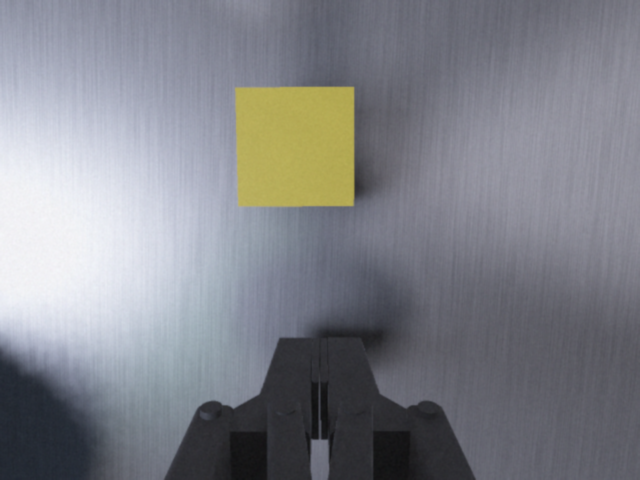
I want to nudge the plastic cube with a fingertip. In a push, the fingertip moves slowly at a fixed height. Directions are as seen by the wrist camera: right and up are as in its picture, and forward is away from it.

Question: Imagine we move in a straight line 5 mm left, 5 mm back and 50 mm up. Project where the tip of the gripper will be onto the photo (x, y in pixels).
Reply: (302, 189)

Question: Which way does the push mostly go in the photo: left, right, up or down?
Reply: up

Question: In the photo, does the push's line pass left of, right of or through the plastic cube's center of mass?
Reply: Through it

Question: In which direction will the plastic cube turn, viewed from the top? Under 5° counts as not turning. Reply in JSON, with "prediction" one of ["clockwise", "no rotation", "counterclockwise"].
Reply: {"prediction": "no rotation"}
